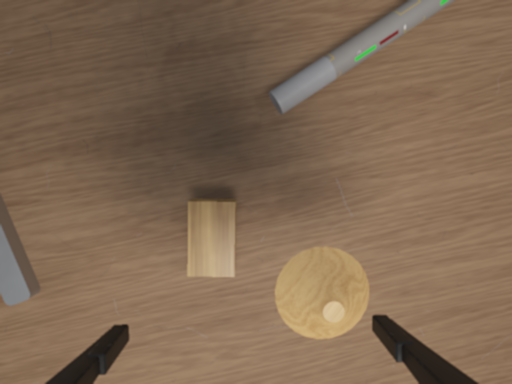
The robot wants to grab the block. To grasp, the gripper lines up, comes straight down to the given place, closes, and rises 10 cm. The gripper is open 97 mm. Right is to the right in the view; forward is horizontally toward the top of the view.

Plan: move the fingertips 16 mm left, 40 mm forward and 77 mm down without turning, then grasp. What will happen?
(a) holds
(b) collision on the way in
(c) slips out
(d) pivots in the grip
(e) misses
a

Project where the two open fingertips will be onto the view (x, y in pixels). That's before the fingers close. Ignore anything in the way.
[148, 208] and [300, 204]
